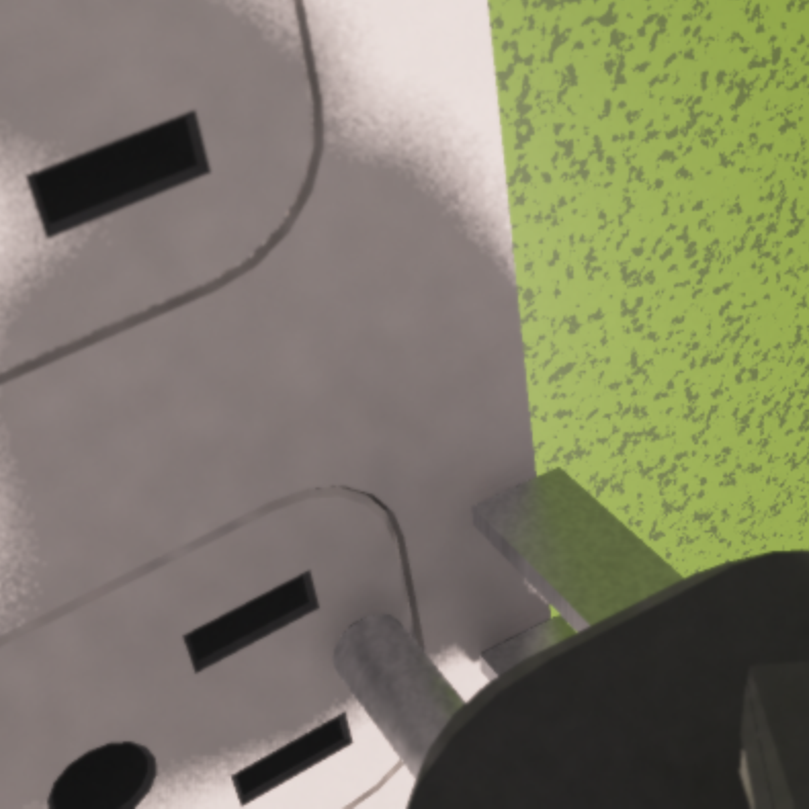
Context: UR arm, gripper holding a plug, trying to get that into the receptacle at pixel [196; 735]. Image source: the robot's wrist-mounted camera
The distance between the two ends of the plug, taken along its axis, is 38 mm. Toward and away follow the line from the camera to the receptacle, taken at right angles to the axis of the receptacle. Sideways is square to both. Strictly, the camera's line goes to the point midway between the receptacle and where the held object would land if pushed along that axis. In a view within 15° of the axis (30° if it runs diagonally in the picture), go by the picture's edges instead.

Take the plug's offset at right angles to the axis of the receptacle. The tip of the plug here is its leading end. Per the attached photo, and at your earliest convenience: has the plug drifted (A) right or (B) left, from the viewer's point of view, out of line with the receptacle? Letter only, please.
A
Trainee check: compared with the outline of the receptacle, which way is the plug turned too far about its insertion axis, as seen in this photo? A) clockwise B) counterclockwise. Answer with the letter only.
A
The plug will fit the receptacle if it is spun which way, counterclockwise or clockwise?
counterclockwise
